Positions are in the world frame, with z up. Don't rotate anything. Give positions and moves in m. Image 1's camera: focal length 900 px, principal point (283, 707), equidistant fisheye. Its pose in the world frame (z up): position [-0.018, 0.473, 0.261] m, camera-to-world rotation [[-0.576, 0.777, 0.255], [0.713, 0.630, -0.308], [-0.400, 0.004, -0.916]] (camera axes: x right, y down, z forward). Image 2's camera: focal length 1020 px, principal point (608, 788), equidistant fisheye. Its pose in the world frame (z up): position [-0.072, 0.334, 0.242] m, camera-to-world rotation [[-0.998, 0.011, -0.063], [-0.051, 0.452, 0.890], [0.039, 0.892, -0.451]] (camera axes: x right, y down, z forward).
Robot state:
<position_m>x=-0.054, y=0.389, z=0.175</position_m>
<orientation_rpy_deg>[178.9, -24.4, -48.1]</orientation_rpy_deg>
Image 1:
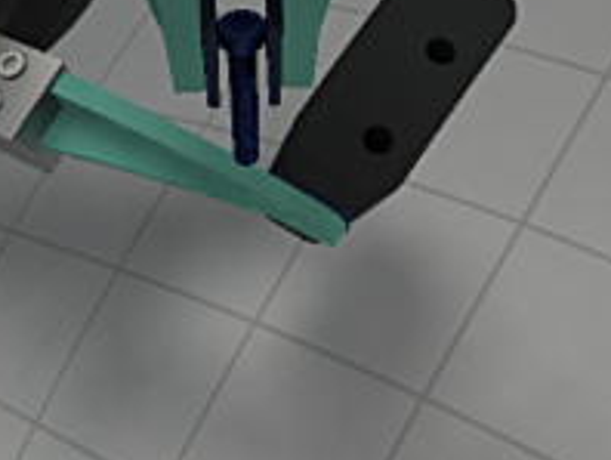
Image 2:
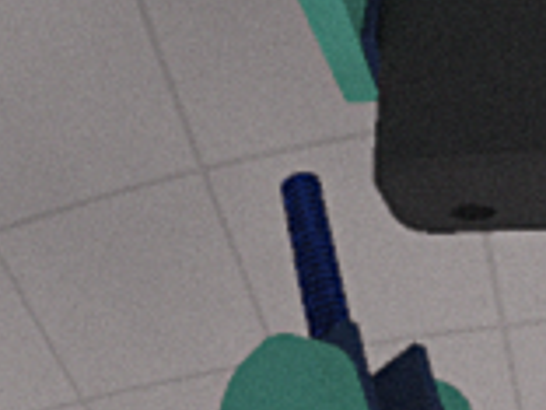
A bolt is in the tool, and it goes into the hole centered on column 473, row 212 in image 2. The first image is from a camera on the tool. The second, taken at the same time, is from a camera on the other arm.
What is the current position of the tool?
x=-0.054, y=0.389, z=0.175

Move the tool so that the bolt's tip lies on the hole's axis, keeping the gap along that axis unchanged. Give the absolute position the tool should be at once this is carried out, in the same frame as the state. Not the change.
x=-0.069, y=0.400, z=0.166

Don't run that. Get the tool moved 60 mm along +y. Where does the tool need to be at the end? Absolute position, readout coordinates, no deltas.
x=-0.054, y=0.449, z=0.175
